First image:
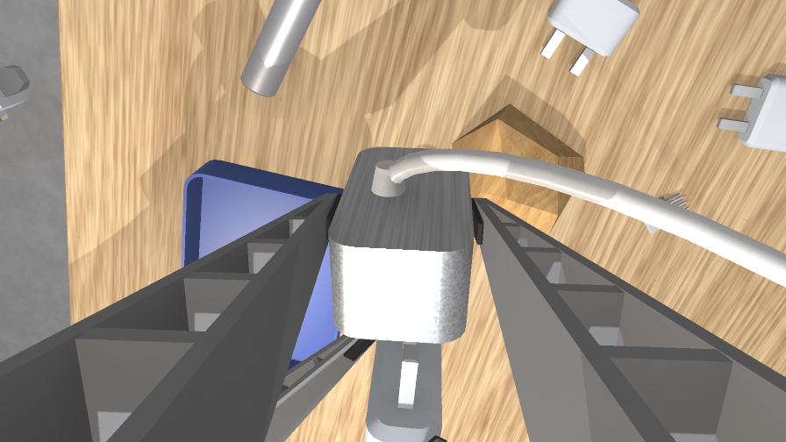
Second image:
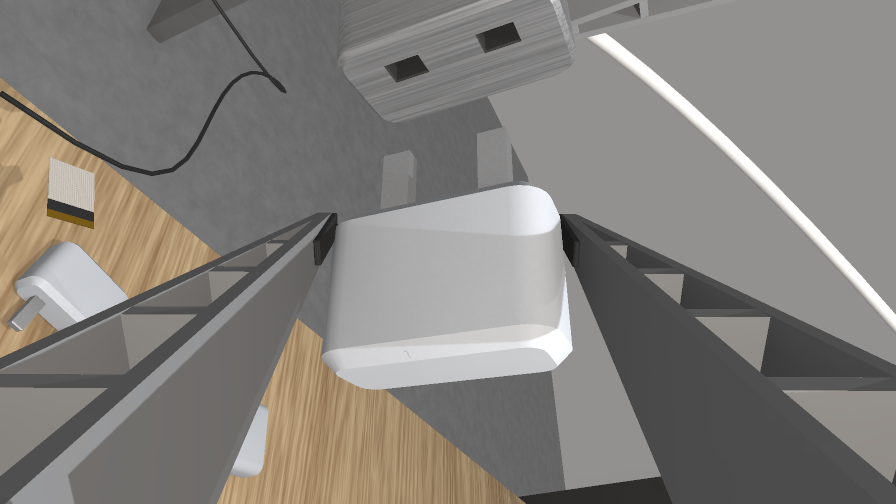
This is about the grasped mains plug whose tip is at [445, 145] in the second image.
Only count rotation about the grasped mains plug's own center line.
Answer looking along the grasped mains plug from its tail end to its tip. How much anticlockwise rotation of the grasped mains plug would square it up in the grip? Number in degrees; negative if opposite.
-22
